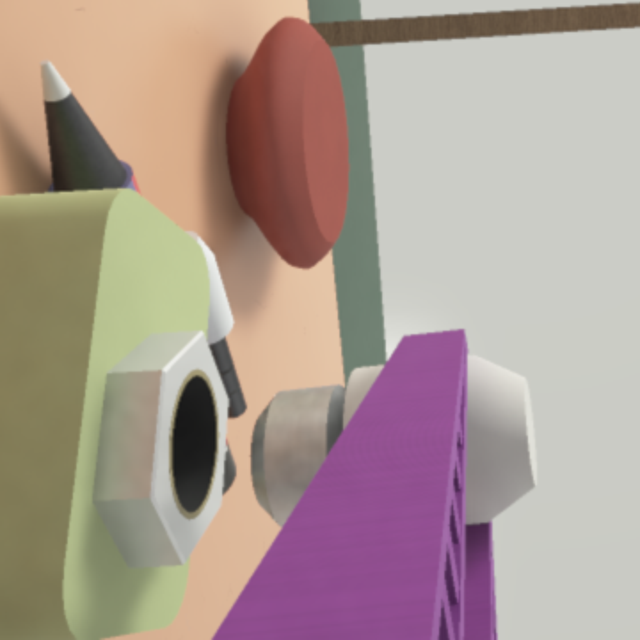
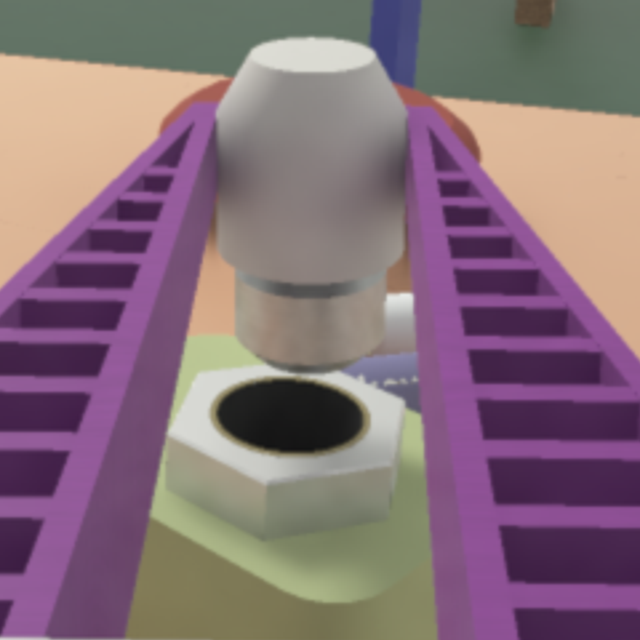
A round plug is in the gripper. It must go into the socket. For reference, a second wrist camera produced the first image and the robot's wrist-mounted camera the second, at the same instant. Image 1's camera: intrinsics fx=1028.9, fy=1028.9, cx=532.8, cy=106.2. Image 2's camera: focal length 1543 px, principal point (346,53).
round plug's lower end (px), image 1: (265,460)
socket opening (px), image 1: (195,442)
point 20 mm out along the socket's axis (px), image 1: (333,434)
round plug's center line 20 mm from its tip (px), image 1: (404,445)
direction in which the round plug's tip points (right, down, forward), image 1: [-0.99, 0.12, 0.03]
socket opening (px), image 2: (290,414)
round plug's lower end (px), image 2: (309,350)
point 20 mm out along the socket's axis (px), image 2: (300,270)
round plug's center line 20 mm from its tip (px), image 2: (311,198)
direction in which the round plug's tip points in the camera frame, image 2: [-0.02, 0.96, 0.27]
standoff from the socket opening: 10.6 mm
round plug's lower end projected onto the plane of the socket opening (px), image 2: (304,426)
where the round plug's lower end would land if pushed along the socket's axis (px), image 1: (191,464)
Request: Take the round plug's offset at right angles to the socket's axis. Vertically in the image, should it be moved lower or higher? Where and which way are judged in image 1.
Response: Higher
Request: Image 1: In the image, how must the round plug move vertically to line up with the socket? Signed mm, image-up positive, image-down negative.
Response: +2.9 mm
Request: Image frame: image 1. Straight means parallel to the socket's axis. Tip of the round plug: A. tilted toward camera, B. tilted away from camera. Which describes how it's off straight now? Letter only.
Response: B
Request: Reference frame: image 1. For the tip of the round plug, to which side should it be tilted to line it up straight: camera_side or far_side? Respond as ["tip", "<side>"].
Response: ["tip", "camera_side"]
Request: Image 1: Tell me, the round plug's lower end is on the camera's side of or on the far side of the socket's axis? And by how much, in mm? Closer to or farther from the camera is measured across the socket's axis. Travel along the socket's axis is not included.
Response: 1.3 mm to the camera's side
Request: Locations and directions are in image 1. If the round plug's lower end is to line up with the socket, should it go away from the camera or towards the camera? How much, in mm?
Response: 1.3 mm away
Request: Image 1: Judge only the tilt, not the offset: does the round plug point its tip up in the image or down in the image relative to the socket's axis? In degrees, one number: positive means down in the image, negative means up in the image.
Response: 3
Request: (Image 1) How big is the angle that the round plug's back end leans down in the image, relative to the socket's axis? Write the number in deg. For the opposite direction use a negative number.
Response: -3
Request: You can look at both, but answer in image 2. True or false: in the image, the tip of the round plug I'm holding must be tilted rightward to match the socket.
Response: False
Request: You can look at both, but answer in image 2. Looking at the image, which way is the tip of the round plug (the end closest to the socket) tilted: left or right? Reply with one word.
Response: right
